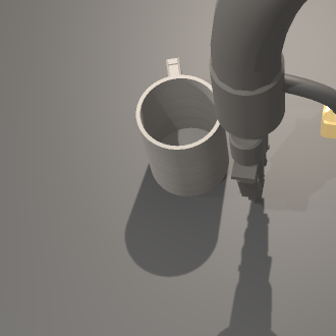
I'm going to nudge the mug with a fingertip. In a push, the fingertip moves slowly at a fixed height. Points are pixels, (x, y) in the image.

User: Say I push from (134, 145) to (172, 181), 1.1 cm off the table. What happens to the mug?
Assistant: It slides, and turns counterclockwise by about 40° (seen from above).
